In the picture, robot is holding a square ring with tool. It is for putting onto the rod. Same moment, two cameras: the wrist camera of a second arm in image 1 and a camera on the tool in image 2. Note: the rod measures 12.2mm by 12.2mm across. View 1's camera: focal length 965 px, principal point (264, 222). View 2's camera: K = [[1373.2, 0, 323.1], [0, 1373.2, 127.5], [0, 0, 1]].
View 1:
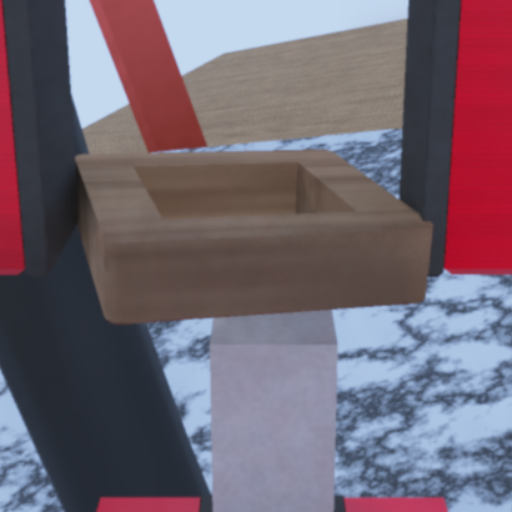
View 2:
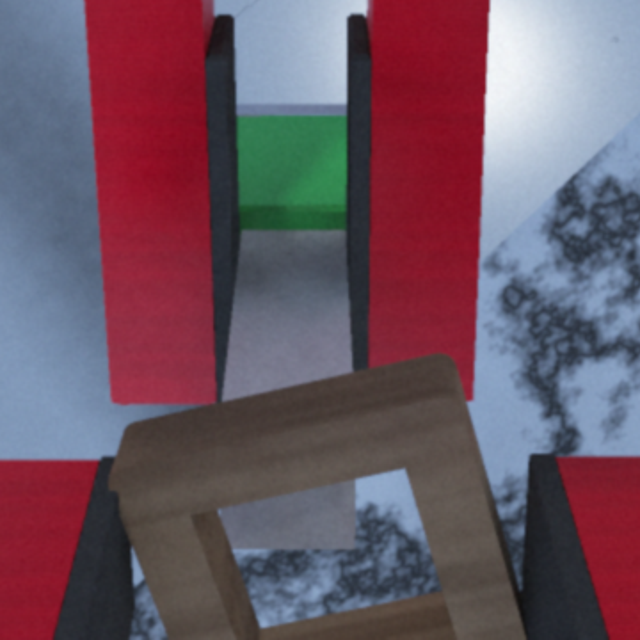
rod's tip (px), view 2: (287, 493)
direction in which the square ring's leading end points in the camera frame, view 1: [-0.05, 0.95, 0.31]
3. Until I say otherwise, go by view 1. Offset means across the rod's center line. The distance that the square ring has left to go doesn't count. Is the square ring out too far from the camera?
No
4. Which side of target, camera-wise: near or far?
Near.
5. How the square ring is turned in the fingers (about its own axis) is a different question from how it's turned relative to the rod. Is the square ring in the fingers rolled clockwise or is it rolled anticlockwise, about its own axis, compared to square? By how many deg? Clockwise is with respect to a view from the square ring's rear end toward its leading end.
16° anticlockwise
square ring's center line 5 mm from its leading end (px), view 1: (237, 208)
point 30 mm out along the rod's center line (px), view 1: (274, 18)
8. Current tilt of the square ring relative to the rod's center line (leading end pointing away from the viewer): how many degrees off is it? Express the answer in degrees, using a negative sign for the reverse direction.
0
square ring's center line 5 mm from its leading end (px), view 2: (327, 564)
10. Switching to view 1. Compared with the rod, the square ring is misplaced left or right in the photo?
Left
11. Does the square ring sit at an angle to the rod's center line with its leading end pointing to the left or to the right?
left
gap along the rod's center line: 7.3 mm
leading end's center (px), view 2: (329, 526)
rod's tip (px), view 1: (273, 318)
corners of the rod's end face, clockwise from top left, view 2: (217, 435), (355, 434), (355, 548), (221, 549)
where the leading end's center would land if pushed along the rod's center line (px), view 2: (328, 476)
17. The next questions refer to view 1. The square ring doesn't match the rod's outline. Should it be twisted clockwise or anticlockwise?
clockwise
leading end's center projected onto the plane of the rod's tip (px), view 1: (236, 325)
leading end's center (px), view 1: (235, 257)
